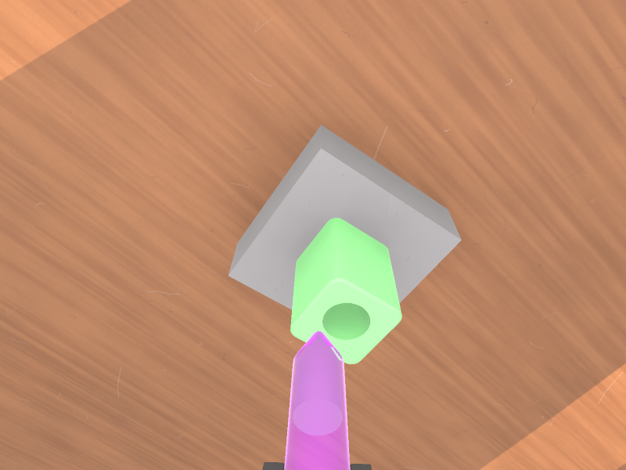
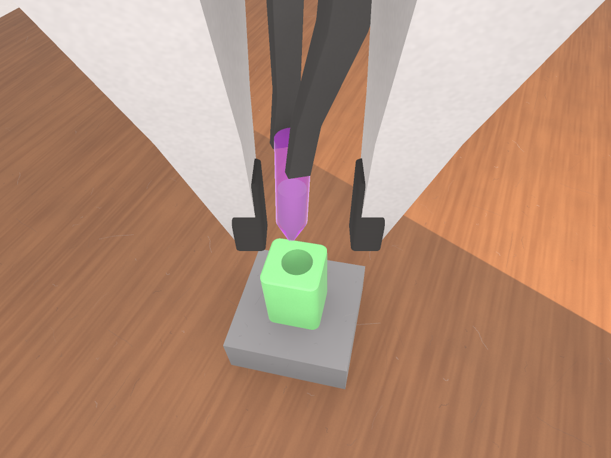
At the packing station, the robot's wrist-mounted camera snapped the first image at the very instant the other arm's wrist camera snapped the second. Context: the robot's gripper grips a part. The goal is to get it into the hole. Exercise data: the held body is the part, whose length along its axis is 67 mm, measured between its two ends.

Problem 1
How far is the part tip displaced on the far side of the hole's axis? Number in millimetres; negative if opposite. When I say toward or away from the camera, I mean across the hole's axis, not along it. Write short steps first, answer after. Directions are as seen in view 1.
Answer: View 1: tip at (318, 336), hole at (346, 321)
View 2: tip at (291, 238), hole at (297, 261)
Let g be the gap along the axis, d the offset away from view 1's camera, and s the offset to the right in view 1
s ≈ -10.1 mm
In view 1 it looks 4.5 mm out along the axis: 0.65 g + 0.76 d + 0.03 s = 4.5
In view 2 it looks -1.9 mm across the axis (right is positive): -0.95 d + 0.31 s = -1.9
Solving: g = 8.9 mm, d = -1.3 mm
=> -1.3

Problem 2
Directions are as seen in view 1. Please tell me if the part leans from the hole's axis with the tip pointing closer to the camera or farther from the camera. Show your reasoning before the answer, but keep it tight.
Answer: If it were straight, the part would be seen about 42° from end-on
It's seen about 37° from end-on
Its back end leans 42 - 37 = 5° closer to the camera, so its tip points farther from the camera
=> farther

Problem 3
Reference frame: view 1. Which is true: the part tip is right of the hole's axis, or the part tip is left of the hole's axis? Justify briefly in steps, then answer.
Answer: Tip at (318, 336), hole at (346, 321)
Gap along the axis ≈ 8.9 mm
Pushed straight in, it lands at (319, 319)
Its miss has a component of 27.3 px left
Scale that way ≈ 2.71 px/mm
Offset = 27.3 / 2.71 = 10.1 mm
=> left

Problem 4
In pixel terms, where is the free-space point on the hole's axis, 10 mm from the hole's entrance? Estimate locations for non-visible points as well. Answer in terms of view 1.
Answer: (347, 340)

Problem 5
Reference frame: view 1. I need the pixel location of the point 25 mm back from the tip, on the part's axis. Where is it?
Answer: (318, 386)

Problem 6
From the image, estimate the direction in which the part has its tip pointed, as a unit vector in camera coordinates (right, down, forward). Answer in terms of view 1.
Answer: [0.02, -0.44, 0.90]

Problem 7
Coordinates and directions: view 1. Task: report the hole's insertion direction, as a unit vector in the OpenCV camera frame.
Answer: [0.02, -0.51, 0.86]

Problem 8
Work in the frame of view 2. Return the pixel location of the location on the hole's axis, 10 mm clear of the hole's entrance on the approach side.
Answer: (296, 251)

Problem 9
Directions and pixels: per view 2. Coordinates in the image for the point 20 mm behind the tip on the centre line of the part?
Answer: (291, 213)

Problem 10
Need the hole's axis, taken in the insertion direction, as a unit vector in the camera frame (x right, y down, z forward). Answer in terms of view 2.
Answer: [0.04, 0.63, 0.77]

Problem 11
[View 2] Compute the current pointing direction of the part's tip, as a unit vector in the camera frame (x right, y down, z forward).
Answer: [-0.04, 0.66, 0.75]

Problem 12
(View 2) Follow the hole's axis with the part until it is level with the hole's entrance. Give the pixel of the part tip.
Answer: (292, 248)
